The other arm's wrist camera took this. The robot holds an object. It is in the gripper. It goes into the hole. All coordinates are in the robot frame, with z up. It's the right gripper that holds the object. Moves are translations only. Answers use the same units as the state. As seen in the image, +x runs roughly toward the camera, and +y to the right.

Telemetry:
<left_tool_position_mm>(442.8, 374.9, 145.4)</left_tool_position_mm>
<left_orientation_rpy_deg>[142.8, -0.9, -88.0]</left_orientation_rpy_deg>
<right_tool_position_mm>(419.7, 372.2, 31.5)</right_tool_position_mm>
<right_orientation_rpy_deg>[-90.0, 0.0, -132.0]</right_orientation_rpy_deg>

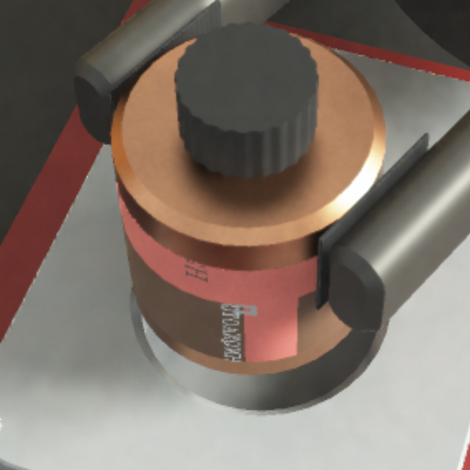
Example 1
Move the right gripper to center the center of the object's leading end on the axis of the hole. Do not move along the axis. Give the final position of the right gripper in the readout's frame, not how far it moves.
(418.4, 373.7, 31.5)
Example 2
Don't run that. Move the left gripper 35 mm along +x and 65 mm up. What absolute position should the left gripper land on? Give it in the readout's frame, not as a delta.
(477.8, 374.9, 210.4)
